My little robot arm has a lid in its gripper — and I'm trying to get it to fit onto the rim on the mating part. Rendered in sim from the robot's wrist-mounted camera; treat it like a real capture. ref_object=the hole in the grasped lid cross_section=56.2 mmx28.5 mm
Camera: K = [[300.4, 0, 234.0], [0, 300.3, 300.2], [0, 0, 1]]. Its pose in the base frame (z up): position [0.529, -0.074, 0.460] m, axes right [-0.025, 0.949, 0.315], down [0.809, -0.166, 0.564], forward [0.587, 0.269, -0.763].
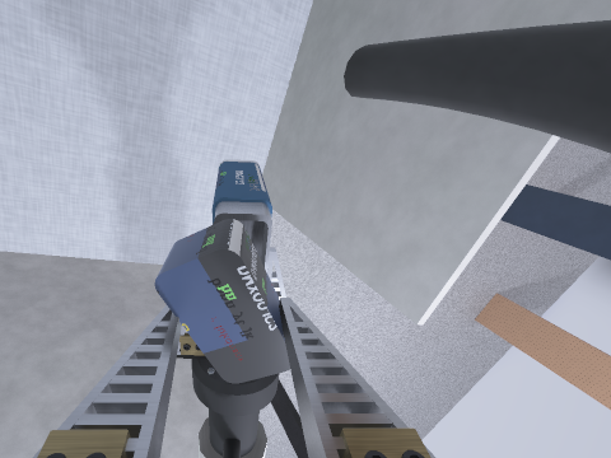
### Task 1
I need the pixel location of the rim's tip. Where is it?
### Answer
[241, 265]
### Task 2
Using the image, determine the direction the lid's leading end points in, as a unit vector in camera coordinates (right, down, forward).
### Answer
[0.07, -0.60, 0.80]
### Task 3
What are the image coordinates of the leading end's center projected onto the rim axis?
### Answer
[242, 300]
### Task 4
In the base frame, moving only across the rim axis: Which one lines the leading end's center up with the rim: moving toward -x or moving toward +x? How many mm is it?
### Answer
+x, 5.5 mm
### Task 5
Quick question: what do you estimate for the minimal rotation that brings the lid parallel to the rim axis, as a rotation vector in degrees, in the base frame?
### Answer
[-4, -1, 0]
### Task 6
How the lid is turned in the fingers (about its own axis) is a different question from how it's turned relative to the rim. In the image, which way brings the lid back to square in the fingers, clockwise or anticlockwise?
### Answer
clockwise
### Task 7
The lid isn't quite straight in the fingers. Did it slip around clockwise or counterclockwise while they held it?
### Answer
It slipped around counterclockwise, 27 degrees.
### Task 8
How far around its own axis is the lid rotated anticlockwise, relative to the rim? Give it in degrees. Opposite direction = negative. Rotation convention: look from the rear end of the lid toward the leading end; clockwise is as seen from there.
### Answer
27
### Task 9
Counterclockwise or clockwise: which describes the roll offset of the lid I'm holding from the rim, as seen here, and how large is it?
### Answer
Counterclockwise, 27°.
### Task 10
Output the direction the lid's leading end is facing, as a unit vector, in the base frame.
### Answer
[-0.01, 0.38, -0.93]
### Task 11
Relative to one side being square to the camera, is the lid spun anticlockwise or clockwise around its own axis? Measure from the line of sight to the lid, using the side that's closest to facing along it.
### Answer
anticlockwise
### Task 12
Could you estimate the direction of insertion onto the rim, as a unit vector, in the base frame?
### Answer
[0.00, 0.31, -0.95]
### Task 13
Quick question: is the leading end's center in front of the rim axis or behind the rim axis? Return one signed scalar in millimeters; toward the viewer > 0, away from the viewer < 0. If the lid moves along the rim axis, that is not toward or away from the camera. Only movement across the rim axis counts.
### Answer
5.7
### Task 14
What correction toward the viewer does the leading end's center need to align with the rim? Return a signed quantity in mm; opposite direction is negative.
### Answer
-5.7
